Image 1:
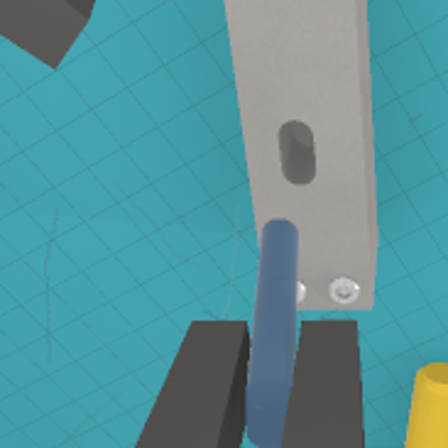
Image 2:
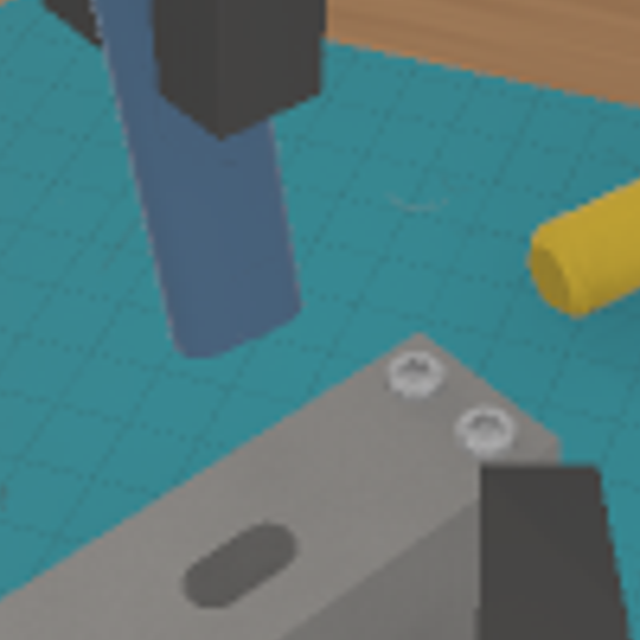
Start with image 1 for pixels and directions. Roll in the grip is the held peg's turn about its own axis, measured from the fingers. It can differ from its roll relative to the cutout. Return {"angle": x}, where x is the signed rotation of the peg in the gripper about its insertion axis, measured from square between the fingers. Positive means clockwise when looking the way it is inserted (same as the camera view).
{"angle": 7}
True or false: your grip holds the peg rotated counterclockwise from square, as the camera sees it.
False
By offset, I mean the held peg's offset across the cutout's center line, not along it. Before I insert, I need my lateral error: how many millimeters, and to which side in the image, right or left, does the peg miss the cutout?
1.5 mm, right
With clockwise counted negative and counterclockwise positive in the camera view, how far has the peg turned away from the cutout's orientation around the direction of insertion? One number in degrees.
-7°
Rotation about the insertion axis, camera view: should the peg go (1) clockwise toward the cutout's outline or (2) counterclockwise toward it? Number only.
2
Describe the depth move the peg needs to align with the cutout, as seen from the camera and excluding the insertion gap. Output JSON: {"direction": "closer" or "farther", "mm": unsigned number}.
{"direction": "closer", "mm": 3.7}
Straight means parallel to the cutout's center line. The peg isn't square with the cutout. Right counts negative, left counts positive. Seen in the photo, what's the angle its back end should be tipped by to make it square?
5°
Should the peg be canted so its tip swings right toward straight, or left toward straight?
Right
